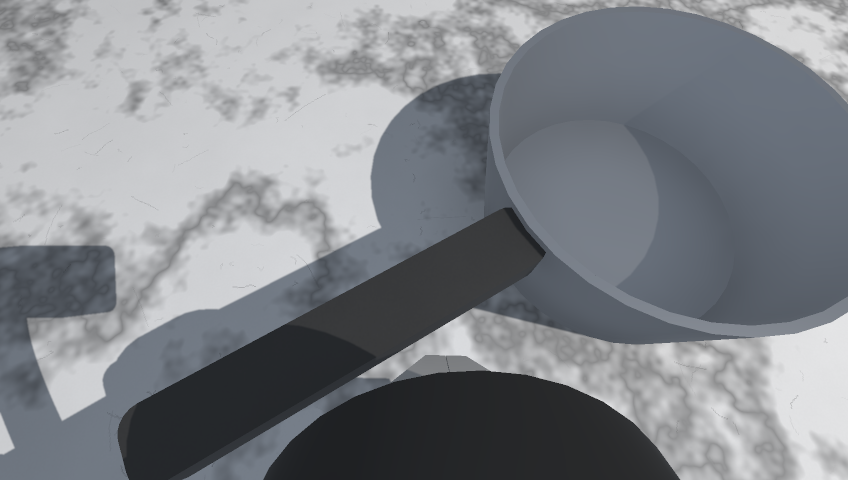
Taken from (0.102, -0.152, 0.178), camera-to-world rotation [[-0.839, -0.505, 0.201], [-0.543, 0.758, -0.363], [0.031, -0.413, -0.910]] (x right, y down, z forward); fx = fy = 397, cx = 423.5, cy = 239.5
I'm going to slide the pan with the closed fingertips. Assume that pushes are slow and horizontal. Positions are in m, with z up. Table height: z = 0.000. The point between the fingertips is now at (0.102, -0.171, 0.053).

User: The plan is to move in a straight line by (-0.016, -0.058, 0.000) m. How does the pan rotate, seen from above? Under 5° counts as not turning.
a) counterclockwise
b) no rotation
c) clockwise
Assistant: b

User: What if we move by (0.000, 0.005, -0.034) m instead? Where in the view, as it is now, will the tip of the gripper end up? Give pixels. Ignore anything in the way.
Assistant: (430, 385)
